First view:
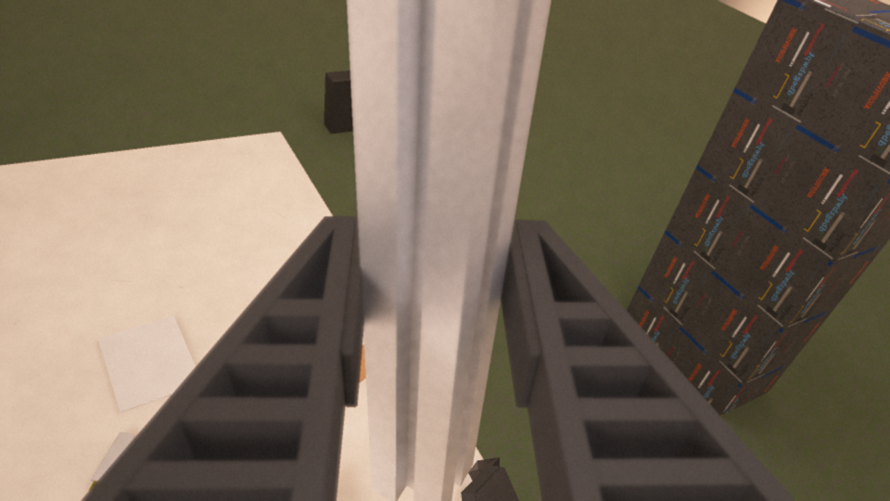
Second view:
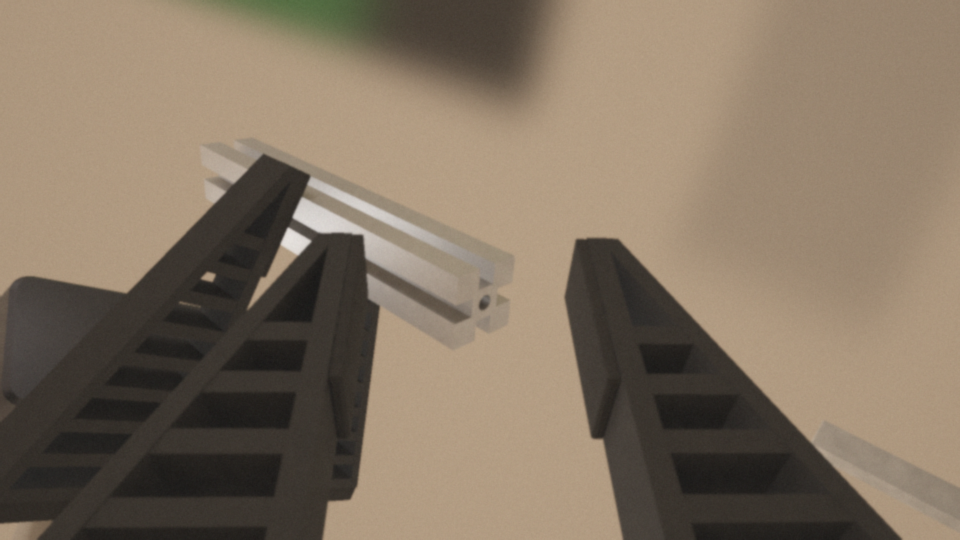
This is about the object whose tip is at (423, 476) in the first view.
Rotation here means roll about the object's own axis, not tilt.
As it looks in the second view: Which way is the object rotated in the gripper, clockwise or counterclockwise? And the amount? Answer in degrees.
Counterclockwise, 30°
